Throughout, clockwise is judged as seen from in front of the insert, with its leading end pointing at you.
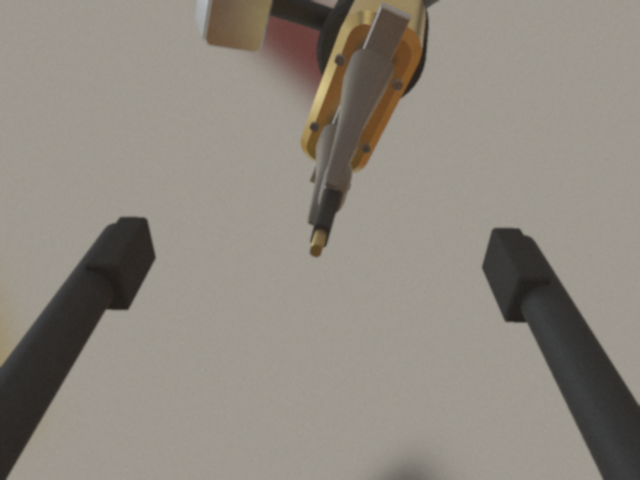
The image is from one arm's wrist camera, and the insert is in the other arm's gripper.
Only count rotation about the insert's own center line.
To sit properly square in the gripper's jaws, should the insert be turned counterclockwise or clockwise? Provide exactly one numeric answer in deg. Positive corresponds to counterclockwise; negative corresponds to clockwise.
-8
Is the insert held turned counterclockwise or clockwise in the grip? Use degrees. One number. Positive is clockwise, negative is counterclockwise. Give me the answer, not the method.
-8
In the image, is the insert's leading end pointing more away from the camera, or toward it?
Toward
